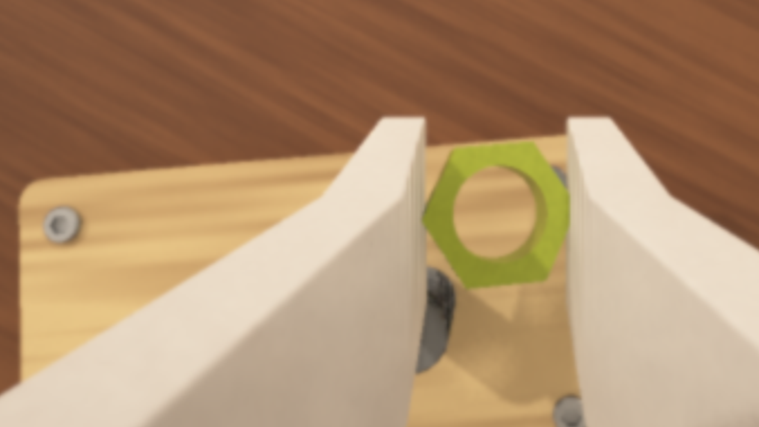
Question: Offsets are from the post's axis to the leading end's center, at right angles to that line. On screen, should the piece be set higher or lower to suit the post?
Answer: lower
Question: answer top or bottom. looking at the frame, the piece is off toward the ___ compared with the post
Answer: top
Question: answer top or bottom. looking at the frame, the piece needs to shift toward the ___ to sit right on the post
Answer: bottom
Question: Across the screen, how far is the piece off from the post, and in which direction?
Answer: 8.4 mm to the right
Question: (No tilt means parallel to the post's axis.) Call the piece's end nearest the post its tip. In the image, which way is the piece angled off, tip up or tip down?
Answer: Tip down
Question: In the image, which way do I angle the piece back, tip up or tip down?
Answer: Tip up
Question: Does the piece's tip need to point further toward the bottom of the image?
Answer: No
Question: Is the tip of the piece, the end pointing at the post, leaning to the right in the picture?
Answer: No
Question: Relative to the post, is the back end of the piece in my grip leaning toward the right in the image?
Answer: Yes
